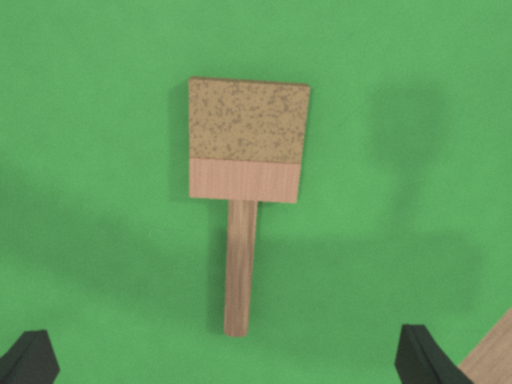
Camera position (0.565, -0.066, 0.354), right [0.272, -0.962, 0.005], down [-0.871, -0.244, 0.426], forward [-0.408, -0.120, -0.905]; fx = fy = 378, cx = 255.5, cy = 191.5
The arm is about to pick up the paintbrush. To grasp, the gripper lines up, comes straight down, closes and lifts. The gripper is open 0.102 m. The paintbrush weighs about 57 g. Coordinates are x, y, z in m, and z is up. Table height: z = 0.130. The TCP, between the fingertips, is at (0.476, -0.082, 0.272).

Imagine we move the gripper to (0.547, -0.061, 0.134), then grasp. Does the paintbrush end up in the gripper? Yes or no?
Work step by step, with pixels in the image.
Open fingertips: (143, 47) and (330, 43)
Their height above the table: 0.004 m
Way in: clear.
Between the pads: nothing. They close 0.008 m to the side of it.
Answer: No
